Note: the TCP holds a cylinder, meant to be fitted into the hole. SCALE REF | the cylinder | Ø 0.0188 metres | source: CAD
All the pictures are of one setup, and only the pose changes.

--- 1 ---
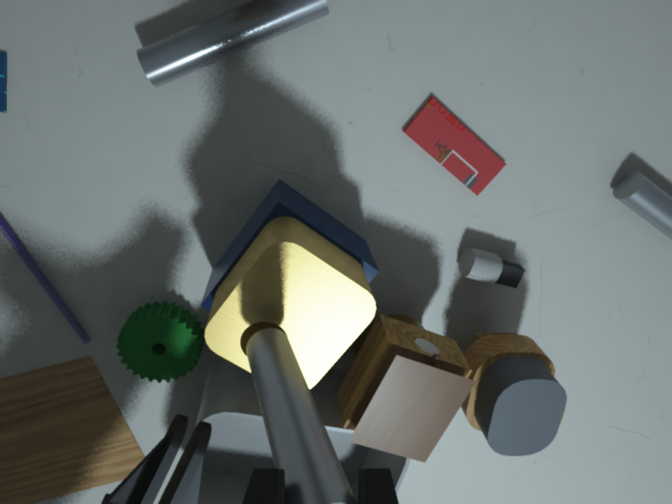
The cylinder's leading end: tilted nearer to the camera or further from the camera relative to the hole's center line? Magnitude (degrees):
Further, 2°
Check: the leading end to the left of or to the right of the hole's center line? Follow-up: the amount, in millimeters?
Right, 1.7 mm
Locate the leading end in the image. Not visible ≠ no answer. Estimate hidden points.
[268, 347]
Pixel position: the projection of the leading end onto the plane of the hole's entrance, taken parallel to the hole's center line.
[268, 331]

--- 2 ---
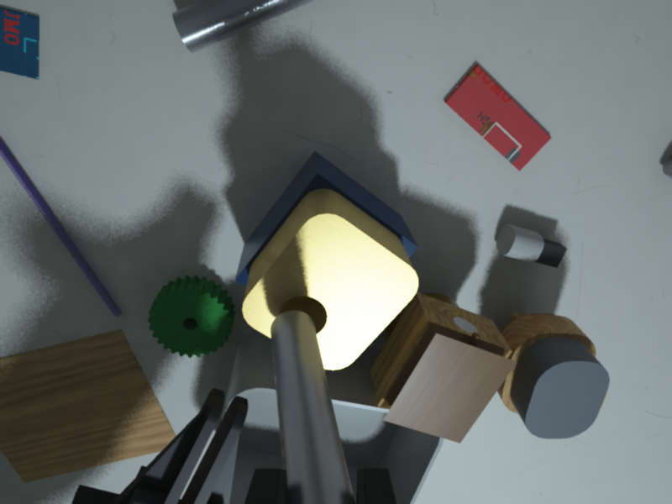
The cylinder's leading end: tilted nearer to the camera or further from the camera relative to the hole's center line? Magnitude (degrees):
Nearer, 2°
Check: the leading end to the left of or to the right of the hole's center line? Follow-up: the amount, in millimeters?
Left, 4.4 mm
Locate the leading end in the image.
[292, 329]
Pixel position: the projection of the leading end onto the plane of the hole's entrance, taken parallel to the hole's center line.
[292, 317]

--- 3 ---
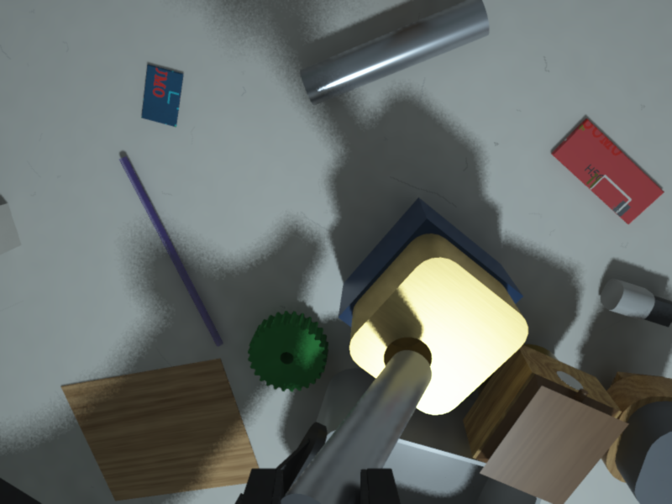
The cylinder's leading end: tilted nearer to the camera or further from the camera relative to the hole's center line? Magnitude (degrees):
Further, 8°
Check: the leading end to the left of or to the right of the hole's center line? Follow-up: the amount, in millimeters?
Right, 0.5 mm
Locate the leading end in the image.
[410, 370]
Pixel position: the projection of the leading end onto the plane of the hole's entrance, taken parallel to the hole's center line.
[408, 355]

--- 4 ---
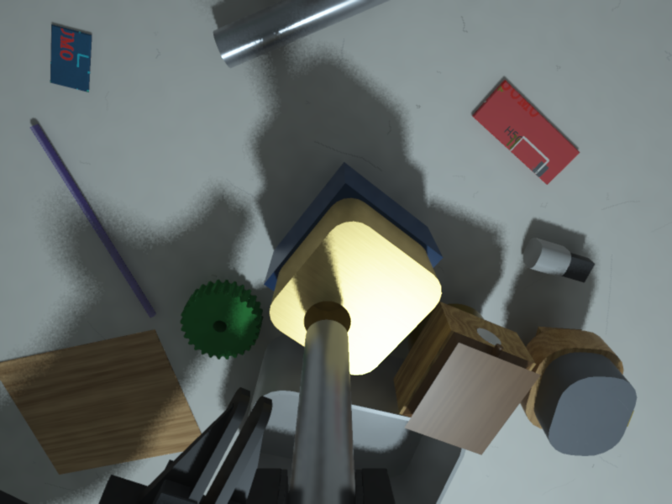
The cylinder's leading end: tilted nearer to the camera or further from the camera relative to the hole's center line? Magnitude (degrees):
0°
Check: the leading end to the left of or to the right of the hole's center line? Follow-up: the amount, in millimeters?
0.0 mm
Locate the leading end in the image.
[326, 338]
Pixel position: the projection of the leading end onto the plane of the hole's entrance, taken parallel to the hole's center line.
[327, 322]

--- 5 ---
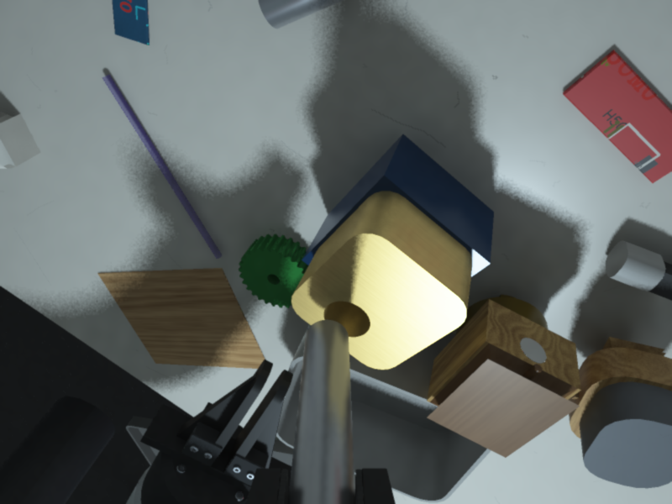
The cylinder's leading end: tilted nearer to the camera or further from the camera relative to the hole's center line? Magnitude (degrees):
Further, 18°
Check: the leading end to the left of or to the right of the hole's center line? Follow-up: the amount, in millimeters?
Left, 5.0 mm
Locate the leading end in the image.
[326, 338]
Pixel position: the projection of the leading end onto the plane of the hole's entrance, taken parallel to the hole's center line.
[335, 317]

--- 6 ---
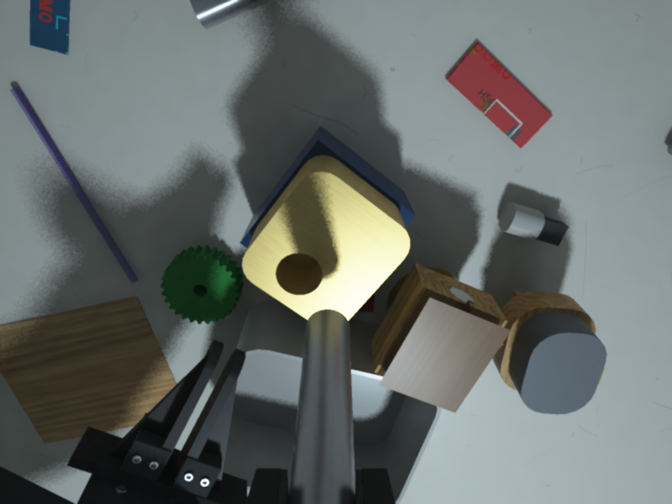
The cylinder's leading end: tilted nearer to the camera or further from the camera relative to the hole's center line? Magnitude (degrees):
Nearer, 4°
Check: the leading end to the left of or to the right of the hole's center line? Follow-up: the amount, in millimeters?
Right, 14.9 mm
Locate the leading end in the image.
[327, 327]
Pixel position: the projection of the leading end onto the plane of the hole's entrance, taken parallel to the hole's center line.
[328, 298]

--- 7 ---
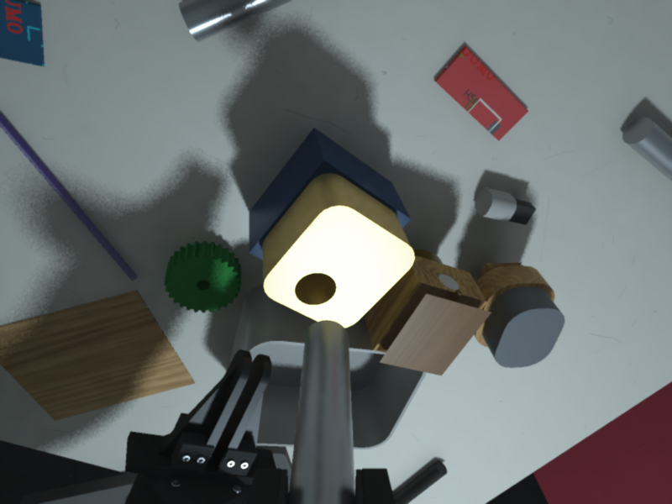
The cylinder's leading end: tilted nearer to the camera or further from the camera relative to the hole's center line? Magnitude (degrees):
Further, 13°
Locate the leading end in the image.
[326, 338]
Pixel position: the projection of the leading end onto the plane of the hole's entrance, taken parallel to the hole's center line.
[315, 275]
